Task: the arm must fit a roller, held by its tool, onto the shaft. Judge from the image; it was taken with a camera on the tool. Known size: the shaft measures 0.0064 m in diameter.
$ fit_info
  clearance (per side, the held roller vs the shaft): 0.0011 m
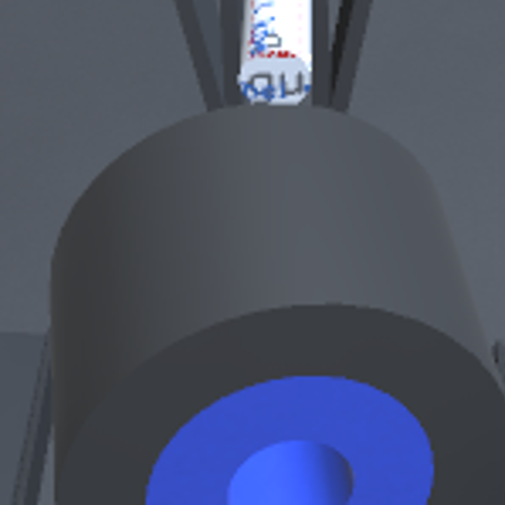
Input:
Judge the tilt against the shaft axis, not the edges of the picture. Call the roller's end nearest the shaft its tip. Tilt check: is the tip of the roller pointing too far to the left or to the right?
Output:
left
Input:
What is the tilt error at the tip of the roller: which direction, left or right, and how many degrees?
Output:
Left, 9°
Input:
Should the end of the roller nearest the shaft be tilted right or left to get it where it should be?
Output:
right
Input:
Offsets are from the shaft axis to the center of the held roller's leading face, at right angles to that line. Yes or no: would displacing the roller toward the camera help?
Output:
Yes
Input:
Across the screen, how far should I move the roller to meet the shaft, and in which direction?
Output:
1.3 mm to the right
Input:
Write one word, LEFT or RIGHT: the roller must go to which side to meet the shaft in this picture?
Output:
RIGHT
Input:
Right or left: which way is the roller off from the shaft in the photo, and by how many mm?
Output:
Left, 1.3 mm
